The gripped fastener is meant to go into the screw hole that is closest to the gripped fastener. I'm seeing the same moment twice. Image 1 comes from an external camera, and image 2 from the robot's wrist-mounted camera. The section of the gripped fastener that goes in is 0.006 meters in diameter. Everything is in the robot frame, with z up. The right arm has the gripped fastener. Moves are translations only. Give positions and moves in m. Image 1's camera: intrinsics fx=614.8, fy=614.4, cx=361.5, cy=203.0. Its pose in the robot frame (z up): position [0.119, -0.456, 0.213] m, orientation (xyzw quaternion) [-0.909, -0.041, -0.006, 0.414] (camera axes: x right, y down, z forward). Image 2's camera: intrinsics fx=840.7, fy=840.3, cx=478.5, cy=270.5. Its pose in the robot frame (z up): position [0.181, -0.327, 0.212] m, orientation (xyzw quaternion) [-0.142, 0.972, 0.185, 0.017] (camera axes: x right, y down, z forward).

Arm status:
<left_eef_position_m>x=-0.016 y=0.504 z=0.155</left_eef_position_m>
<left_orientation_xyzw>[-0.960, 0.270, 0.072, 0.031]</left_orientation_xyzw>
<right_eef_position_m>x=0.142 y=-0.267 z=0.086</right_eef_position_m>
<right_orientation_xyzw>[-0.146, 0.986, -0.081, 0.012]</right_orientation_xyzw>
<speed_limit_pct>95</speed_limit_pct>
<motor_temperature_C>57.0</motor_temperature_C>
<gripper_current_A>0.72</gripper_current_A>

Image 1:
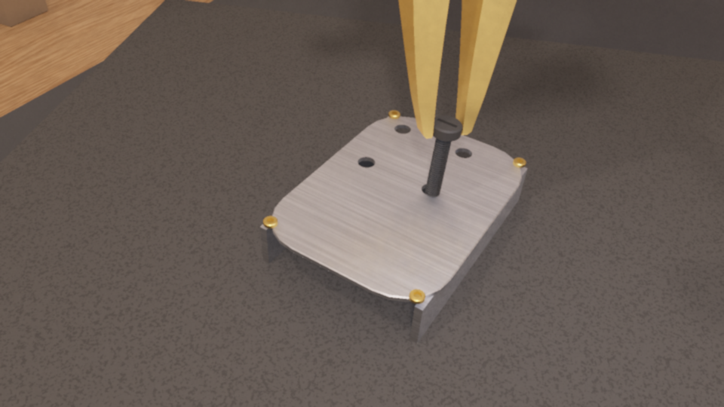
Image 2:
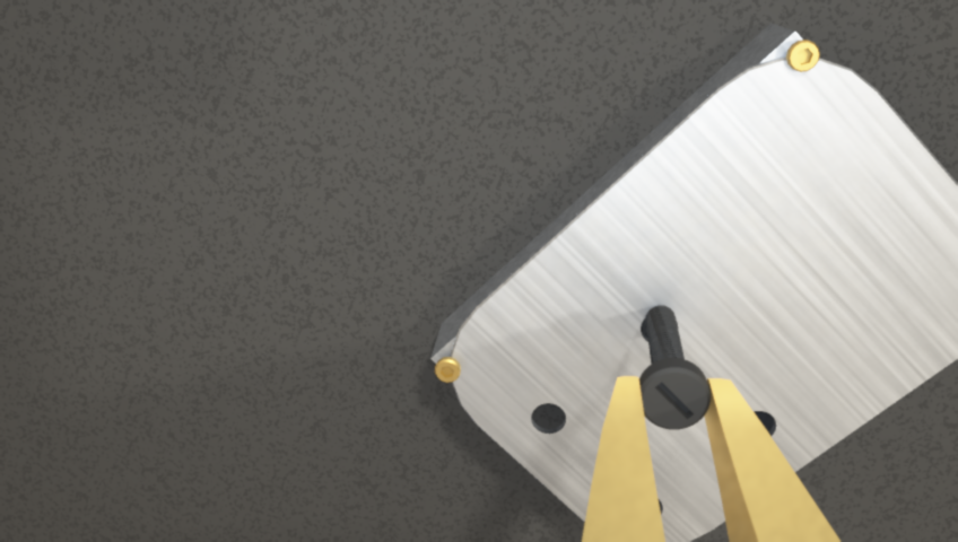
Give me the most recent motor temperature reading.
57.0 C
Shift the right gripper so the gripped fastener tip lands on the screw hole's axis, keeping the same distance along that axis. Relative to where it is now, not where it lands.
x=-0.001 y=0.002 z=0.000
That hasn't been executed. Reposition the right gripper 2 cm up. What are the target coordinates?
x=0.142 y=-0.267 z=0.106
